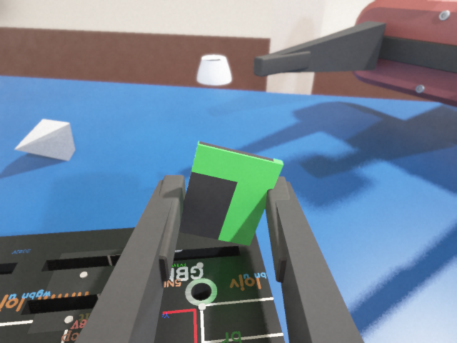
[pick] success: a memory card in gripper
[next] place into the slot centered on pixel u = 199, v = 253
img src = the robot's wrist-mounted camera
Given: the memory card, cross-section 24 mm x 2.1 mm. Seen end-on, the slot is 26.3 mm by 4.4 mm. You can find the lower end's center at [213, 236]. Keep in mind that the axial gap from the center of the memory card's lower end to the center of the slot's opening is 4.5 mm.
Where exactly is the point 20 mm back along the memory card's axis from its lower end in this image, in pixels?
[229, 187]
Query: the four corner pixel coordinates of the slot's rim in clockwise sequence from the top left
[158, 251], [238, 245], [240, 255], [157, 262]
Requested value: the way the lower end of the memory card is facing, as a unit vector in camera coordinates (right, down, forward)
[-0.26, 0.82, 0.50]
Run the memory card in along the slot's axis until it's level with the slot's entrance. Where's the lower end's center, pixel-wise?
[213, 246]
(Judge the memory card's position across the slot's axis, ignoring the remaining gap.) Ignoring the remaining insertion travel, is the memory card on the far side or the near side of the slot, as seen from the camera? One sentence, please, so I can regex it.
It is on the far side.
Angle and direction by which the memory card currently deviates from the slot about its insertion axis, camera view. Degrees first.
6.8° clockwise
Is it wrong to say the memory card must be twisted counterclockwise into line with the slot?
No
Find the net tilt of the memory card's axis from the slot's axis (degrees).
14.2
